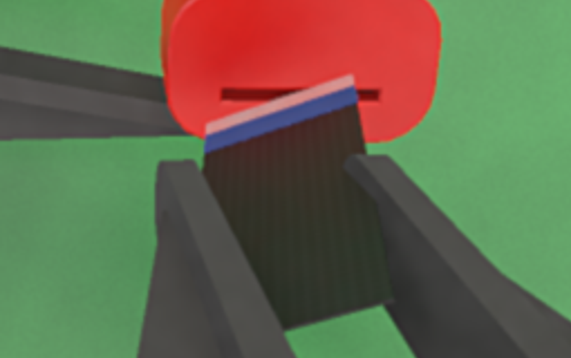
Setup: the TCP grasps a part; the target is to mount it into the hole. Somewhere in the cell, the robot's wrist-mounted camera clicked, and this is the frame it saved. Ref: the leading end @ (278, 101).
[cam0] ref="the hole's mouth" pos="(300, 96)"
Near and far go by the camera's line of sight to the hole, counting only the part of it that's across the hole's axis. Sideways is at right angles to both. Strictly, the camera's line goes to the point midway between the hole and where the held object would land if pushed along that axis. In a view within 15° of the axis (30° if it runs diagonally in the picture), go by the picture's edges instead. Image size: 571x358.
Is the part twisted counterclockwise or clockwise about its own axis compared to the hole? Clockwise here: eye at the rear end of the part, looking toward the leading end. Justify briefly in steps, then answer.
Across its leading end, its midline runs from (209, 125) to (351, 76)
Matched to the hole, that would run from (204, 98) to (354, 105)
So it's rolled about 23° counterclockwise
Final answer: counterclockwise
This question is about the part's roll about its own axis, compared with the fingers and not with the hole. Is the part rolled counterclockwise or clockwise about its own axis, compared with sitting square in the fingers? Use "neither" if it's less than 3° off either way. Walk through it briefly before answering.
Across its leading end, its midline runs from (209, 125) to (351, 76)
Square in the fingers, that would run from (204, 98) to (354, 105)
So it's rolled about 24° counterclockwise
Final answer: counterclockwise
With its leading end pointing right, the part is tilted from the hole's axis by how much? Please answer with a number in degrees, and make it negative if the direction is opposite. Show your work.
Leading end at (278, 101)
50 mm back along its center line: (283, 287)
If it were straight, that would be at (357, 290)
The difference has a component of 67.0 px left
At about 11.62 px/mm, that's 67.0 / 11.62 = 5.8 mm
Its rear end leans asin(5.8 / 50) = 7° that way, so its leading end points right
Final answer: 7
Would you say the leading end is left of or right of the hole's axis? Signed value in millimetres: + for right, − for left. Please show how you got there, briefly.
Leading end at (278, 101), hole at (300, 96)
Gap along the axis ≈ 4.0 mm
Pushed straight in, it lands at (274, 91)
Its miss has a component of 21.7 px left
Scale that way ≈ 8.22 px/mm
Offset = 21.7 / 8.22 = 2.6 mm
Final answer: -2.6
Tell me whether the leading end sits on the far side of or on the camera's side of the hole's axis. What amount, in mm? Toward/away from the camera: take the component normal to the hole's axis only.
2.0 mm to the camera's side
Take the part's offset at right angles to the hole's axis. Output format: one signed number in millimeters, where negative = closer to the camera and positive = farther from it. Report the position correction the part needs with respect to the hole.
2.0
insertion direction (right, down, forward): [0.10, -0.39, 0.91]
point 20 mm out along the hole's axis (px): (327, 154)
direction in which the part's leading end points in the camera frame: [0.22, -0.39, 0.89]
